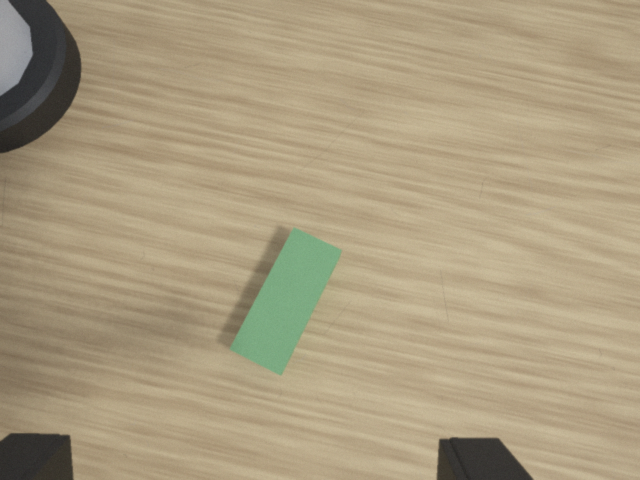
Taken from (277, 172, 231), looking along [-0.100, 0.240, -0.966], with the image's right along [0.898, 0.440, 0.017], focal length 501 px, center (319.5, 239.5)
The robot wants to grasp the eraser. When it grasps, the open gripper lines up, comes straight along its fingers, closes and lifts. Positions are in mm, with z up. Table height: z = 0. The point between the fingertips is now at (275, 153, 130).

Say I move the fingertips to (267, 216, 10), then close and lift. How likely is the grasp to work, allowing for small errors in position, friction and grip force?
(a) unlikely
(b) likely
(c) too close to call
c

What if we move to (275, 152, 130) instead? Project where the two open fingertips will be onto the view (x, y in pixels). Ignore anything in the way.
(69, 471) and (433, 474)

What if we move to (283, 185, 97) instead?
(226, 338) and (481, 341)
